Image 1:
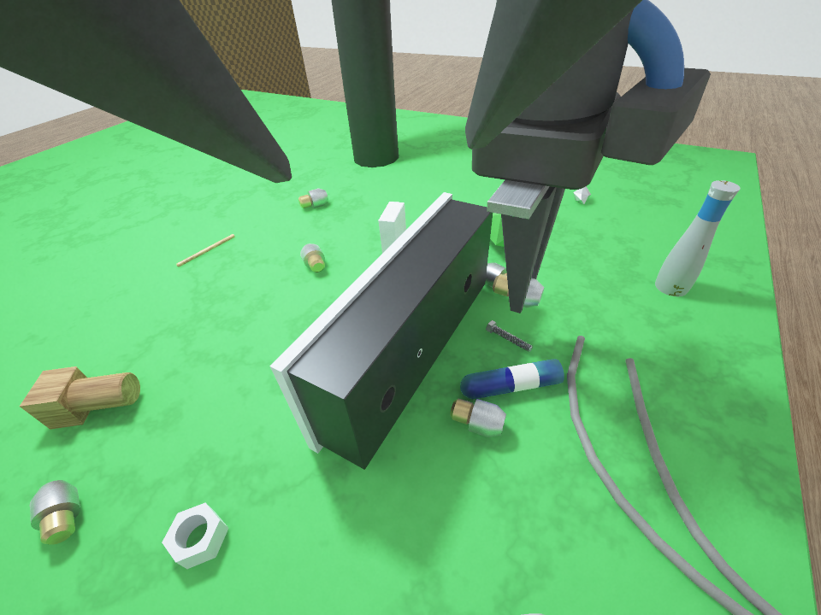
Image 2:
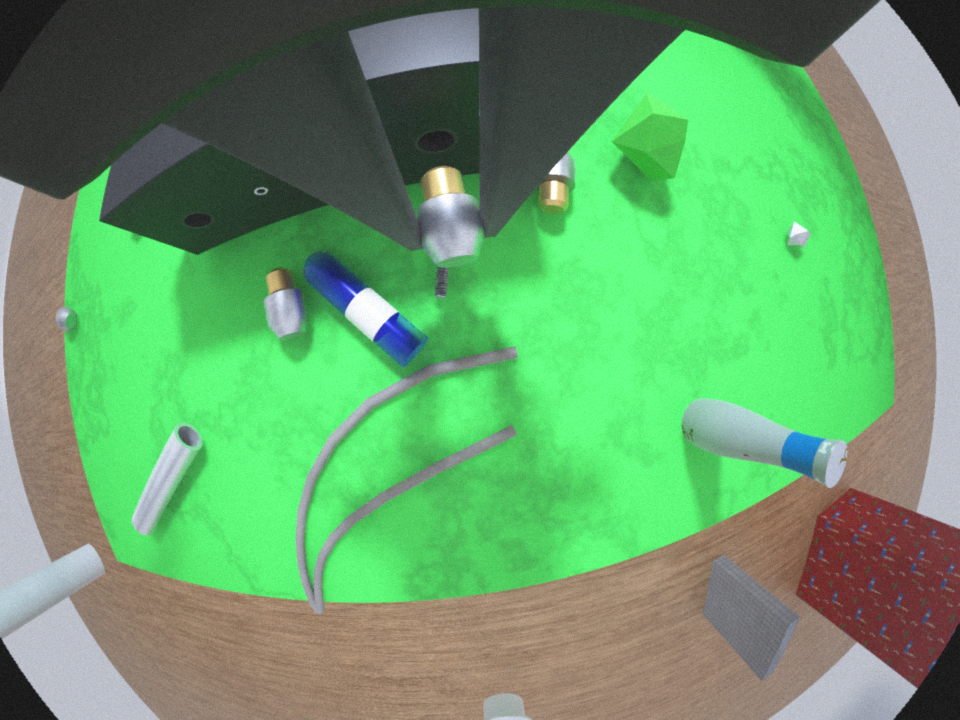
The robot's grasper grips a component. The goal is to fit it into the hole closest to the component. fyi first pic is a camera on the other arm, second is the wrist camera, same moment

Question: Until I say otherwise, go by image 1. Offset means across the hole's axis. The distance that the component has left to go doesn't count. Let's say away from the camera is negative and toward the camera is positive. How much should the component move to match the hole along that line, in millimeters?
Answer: -6 mm

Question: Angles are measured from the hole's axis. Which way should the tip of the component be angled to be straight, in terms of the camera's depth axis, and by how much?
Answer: Away from the camera, 2°

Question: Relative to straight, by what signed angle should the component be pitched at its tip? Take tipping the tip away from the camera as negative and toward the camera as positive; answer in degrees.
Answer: -2°

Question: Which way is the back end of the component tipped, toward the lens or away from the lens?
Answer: Away from the lens

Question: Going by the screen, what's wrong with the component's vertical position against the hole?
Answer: It's high

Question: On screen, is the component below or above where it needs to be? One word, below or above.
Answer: above
